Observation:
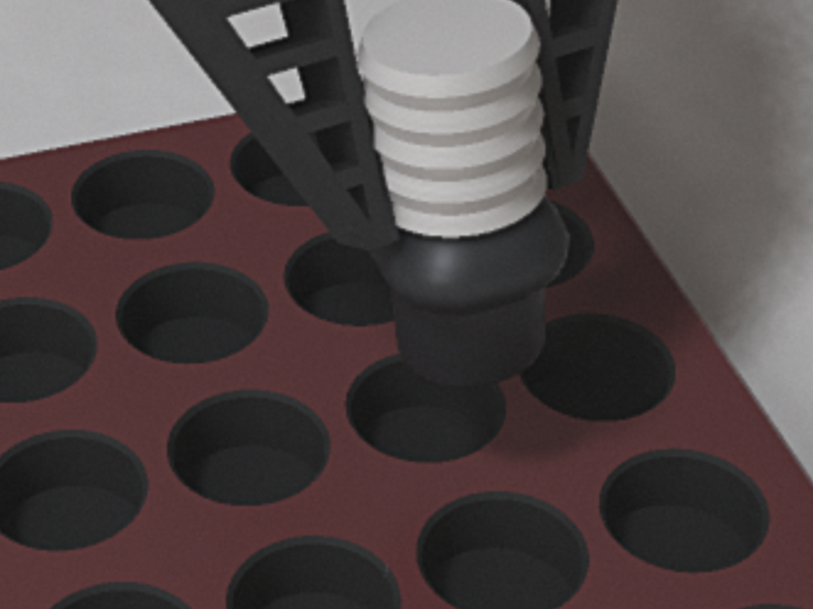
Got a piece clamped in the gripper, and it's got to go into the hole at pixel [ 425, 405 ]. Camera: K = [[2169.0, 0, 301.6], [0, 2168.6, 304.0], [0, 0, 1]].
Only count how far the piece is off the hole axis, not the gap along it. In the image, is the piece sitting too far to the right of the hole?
Yes
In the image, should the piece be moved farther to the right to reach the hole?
No
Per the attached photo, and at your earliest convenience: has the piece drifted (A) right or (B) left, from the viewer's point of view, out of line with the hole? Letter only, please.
A
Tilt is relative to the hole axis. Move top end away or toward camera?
toward
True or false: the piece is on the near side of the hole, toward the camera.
True
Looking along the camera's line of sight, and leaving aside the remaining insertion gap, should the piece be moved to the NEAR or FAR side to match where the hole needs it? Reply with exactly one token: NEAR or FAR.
FAR
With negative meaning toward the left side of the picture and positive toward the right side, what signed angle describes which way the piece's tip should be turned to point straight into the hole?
-6°
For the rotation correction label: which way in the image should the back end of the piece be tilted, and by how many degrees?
Right, 6°
